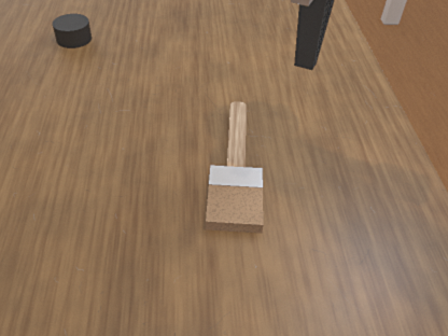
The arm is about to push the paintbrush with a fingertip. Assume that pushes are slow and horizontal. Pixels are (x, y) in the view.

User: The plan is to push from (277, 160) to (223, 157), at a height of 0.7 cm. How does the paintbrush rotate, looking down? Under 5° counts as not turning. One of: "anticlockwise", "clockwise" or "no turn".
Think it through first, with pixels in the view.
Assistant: In the view, it goes mostly left.
The center of mass is at (235, 172).
The push's line passes above the center of mass.
Pushing left, above the center of mass, turns it counterclockwise.
Answer: anticlockwise
